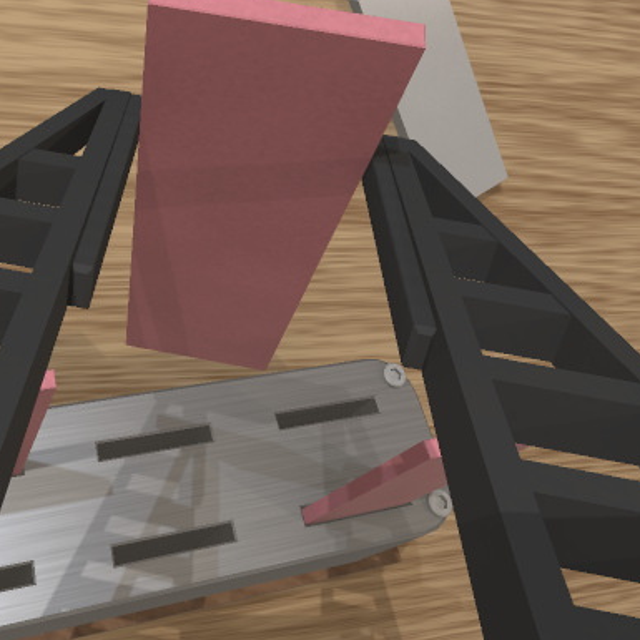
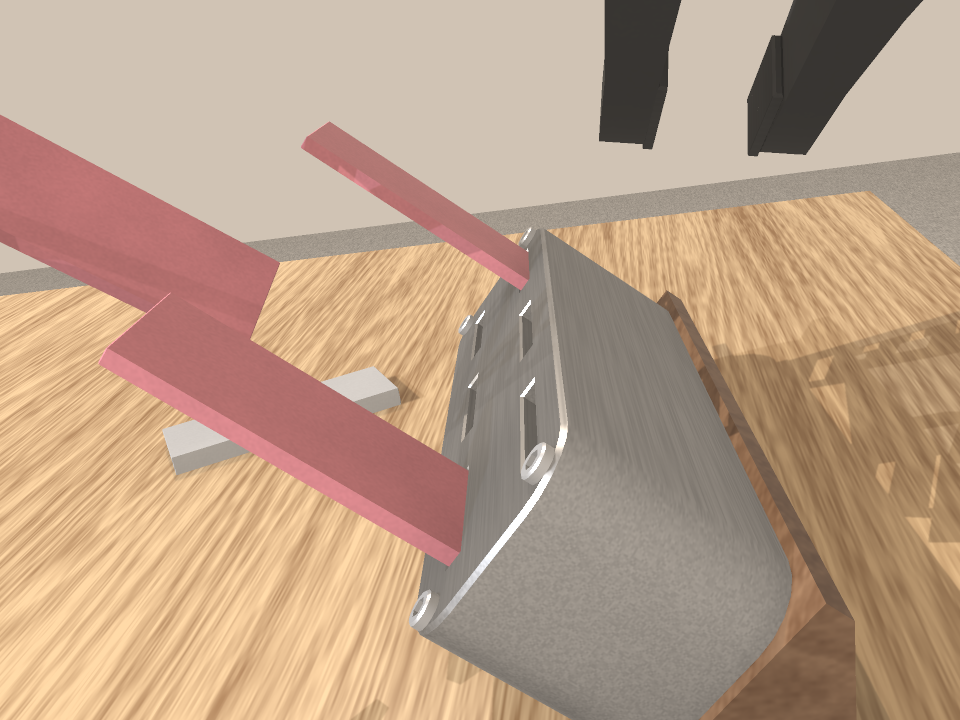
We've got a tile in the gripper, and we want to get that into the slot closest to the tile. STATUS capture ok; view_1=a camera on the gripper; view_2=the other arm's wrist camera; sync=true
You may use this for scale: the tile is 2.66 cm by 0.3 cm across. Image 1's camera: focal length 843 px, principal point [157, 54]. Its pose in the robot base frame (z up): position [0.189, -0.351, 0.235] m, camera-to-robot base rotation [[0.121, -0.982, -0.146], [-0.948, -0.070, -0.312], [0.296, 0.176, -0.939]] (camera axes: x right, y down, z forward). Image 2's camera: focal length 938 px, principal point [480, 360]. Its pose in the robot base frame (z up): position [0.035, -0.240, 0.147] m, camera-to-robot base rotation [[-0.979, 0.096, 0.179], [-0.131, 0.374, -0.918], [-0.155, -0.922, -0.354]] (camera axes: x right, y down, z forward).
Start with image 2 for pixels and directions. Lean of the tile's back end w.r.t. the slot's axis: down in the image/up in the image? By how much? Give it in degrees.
4° down
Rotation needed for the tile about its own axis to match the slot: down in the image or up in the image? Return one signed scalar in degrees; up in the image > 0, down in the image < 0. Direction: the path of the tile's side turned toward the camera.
21
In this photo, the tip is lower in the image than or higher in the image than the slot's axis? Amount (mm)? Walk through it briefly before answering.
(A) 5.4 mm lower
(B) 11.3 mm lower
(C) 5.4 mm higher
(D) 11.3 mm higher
Tip at [261, 308], slot at [470, 405]
Gap along the axis ≈ 47.0 mm
Pushed straight in, it lands at [456, 427]
Its miss has a component of 25.6 px down in the image
Scale that way ≈ 4.76 px/mm
Offset = 25.6 / 4.76 = 5.4 mm
Final answer: A
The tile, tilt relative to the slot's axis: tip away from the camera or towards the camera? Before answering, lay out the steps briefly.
If it were straight, the tile would be seen about 93° from end-on
It's seen about 84° from end-on
Its back end leans 93 - 84 = 9° towards the camera, so its tip points away from the camera
Final answer: away
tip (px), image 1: [196, 350]
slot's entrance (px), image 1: [156, 441]
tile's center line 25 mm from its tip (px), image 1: [209, 301]
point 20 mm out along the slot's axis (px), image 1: [176, 417]
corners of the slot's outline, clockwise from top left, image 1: [97, 443], [209, 424], [213, 440], [99, 459]
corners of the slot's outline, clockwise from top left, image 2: [477, 374], [471, 427], [462, 440], [468, 386]
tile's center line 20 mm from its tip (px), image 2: [167, 261]
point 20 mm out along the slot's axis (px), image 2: [389, 355]
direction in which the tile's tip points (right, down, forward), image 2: [0.83, 0.44, 0.32]
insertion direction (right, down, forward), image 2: [0.83, 0.52, 0.17]
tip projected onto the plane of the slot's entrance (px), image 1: [144, 419]
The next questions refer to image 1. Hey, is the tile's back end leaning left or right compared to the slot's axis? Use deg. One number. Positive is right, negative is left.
-10
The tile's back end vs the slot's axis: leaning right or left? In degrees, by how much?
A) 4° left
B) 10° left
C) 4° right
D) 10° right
B
